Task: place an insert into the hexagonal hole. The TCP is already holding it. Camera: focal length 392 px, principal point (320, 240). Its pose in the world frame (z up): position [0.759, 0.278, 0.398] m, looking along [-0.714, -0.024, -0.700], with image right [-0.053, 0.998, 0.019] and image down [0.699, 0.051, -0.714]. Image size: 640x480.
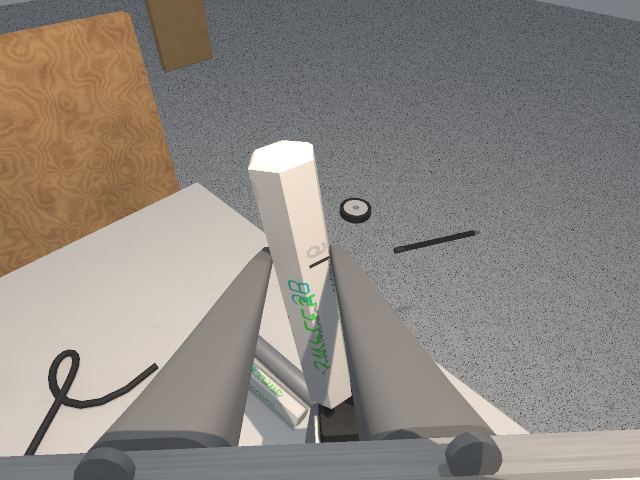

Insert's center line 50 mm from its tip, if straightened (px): (336, 315)
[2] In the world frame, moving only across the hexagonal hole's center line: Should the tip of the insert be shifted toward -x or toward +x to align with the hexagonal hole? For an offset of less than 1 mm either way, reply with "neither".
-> neither
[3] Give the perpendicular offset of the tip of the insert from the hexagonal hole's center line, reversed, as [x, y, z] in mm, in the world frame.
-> [0.0, 7.1, 0.0]
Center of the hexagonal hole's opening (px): (346, 402)
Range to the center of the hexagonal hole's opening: 17.9 cm
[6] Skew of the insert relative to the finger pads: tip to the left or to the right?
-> Right
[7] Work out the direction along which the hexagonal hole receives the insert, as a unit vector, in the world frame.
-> [0.02, 0.00, -1.00]
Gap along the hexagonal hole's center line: 10.9 mm
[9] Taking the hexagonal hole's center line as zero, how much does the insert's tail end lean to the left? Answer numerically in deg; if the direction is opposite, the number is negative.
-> 10
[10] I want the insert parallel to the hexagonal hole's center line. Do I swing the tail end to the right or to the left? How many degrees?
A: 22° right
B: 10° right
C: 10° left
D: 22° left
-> B
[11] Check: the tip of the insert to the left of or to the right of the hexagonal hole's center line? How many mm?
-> Left, 7.0 mm
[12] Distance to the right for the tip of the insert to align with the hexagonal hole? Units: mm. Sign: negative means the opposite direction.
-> 7.0
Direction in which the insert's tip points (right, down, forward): [0.14, 0.80, 0.58]
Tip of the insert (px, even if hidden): (330, 388)
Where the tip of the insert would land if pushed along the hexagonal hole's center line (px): (329, 401)
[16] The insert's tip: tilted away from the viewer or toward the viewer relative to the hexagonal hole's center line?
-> Toward
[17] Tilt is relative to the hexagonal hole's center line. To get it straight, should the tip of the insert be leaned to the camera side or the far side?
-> Lean it 6° to the far side.
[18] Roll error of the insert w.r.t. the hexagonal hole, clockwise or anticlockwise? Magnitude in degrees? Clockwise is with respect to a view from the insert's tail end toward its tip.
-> Clockwise, 2°
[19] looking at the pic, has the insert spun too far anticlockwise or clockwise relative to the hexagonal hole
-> clockwise
